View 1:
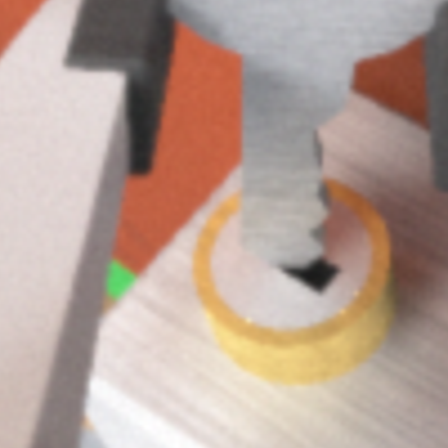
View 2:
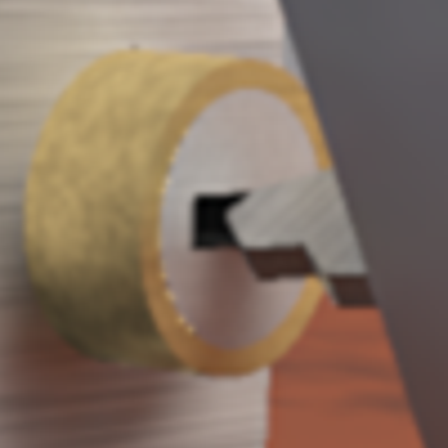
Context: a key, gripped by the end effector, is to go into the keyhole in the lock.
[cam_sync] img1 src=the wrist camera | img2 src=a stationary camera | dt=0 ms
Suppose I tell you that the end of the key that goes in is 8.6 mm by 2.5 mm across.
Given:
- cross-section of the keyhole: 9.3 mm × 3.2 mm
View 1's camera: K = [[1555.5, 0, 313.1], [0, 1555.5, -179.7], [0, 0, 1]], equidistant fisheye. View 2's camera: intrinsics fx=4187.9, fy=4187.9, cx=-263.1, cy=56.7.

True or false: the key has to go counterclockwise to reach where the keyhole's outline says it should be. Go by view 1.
False.

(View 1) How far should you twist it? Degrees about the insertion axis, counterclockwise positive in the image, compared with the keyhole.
-35

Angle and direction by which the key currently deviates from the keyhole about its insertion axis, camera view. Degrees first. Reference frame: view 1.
35° counterclockwise

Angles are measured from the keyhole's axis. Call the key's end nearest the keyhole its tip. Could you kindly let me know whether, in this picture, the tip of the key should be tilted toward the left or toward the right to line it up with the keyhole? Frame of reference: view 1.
The tip should be tilted toward the right.

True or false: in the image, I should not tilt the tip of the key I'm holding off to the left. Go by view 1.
True

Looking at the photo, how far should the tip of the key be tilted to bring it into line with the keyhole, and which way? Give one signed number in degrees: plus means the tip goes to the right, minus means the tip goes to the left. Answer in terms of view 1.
9°
